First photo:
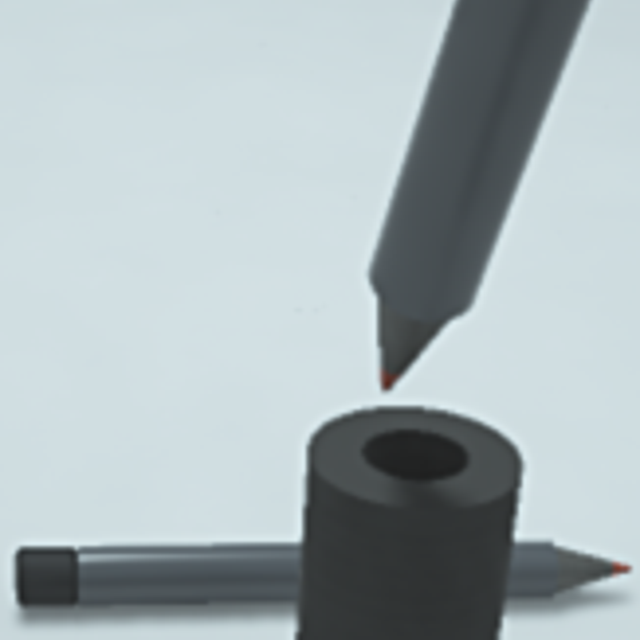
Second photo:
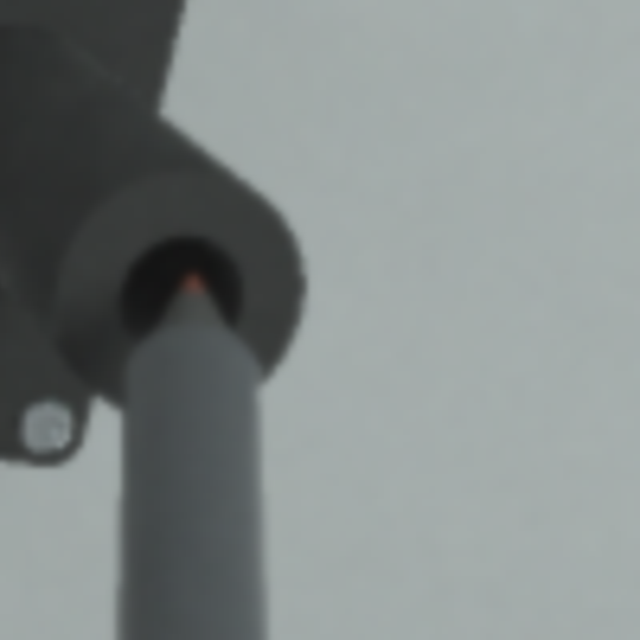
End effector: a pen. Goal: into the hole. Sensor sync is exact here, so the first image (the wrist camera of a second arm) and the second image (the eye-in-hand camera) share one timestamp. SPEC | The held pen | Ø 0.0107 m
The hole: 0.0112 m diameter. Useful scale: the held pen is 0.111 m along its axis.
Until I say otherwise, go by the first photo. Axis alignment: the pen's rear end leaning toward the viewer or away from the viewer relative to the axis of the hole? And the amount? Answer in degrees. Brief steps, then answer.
If it were straight, the pen would be seen about 64° from end-on
It's seen about 45° from end-on
Its rear end leans 64 - 45 = 19° toward the viewer, so its leading end points away from the viewer
Answer: toward, 19 degrees
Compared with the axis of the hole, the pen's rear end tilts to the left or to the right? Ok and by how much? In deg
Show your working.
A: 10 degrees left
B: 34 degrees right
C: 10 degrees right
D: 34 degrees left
Leading end at (385, 389)
30 mm back along its center line: (462, 167)
If it were straight, that would be at (411, 108)
The difference has a component of 56.2 px to the right
At about 10.93 px/mm, that's 56.2 / 10.93 = 5.1 mm
Its rear end leans asin(5.1 / 30) = 10° that way, so its leading end points to the left
Answer: C
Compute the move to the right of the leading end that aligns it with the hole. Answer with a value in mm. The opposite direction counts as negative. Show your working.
Leading end at (385, 389), hole at (415, 454)
Gap along the axis ≈ 7.4 mm
Pushed straight in, it lands at (379, 452)
Its miss has a component of 36.4 px to the left
Scale that way ≈ 9.7 px/mm
Offset = 36.4 / 9.7 = 3.8 mm
Answer: 3.8
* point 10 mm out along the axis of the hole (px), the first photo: (424, 368)
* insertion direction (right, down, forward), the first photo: [-0.10, 0.80, 0.59]
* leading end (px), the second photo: (192, 282)
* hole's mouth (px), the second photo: (182, 298)
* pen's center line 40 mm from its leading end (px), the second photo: (192, 567)
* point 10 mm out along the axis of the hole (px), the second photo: (215, 331)
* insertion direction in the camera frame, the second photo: [-0.28, -0.34, 0.90]
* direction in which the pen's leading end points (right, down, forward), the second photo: [0.00, -0.58, 0.82]
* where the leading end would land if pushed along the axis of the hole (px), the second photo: (168, 259)
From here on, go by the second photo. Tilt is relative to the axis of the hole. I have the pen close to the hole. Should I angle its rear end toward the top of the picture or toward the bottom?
Top
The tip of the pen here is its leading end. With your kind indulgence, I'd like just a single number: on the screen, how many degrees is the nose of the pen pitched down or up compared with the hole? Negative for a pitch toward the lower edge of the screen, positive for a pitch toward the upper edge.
+14°
